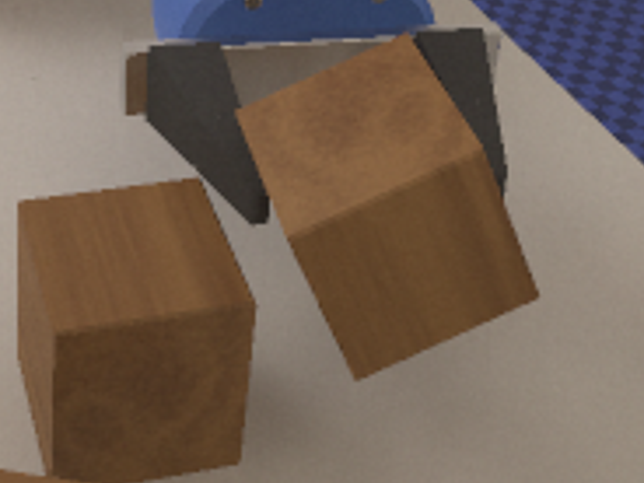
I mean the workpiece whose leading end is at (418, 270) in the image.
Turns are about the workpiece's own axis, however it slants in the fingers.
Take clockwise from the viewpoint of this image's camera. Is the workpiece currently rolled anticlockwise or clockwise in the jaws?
Anticlockwise

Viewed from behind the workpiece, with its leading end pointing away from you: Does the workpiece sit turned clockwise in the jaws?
Yes

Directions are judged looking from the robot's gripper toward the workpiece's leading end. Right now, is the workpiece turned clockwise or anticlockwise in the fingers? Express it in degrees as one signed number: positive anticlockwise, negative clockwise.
-25

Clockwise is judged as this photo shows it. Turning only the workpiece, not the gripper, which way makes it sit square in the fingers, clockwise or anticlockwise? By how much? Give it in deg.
Clockwise, 25°
